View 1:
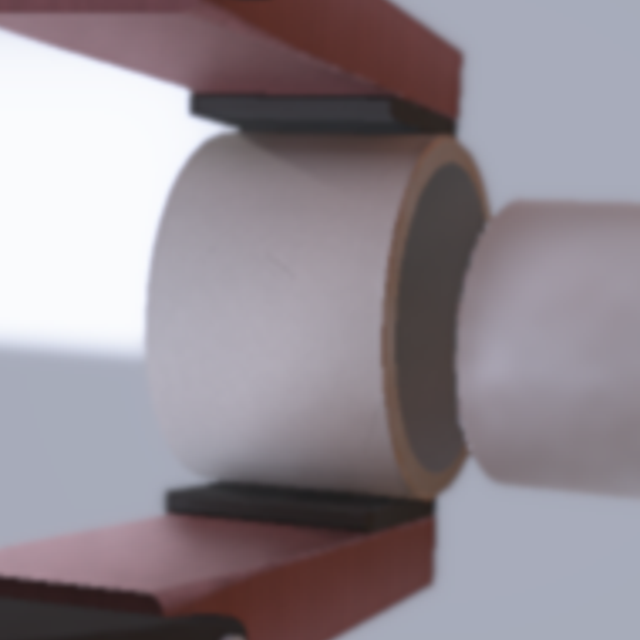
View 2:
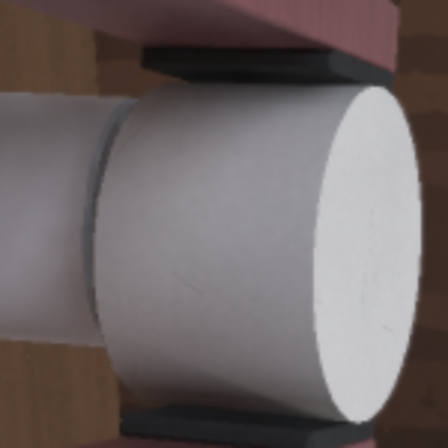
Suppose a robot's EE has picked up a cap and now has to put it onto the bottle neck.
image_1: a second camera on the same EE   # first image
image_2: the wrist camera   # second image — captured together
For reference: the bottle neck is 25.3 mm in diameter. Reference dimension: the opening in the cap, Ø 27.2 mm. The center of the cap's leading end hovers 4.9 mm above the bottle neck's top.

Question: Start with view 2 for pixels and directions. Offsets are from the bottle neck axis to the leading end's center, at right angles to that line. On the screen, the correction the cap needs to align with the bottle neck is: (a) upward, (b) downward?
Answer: (a) upward

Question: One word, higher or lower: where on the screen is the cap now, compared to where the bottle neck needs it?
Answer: lower

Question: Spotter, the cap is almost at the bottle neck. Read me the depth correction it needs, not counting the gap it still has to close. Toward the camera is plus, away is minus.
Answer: -3.4 mm

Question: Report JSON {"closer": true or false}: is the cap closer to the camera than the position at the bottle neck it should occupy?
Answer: {"closer": true}

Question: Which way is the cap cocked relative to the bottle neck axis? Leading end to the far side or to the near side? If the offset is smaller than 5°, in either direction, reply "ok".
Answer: Far side

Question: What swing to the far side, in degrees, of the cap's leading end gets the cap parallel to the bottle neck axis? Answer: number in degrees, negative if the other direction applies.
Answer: -7

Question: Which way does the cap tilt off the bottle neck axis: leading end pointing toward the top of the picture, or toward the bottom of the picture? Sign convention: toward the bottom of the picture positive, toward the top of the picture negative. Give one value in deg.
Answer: 0

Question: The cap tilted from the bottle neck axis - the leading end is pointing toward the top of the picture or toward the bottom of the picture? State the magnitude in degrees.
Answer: 0°
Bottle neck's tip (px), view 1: [512, 341]
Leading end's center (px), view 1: [447, 317]
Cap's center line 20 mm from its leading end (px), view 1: [238, 306]
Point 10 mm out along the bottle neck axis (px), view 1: [411, 334]
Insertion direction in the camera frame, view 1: [0.90, 0.05, -0.43]
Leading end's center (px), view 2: [168, 242]
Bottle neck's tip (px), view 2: [133, 223]
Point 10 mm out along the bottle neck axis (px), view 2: [229, 229]
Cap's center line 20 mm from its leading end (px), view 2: [360, 253]
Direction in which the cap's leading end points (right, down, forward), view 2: [-0.95, -0.05, 0.31]
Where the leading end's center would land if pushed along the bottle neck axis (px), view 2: [121, 239]
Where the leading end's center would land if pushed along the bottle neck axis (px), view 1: [498, 321]

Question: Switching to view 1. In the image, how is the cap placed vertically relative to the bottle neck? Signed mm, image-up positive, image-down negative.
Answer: +1.7 mm

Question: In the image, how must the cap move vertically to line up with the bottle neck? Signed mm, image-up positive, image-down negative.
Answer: -1.7 mm
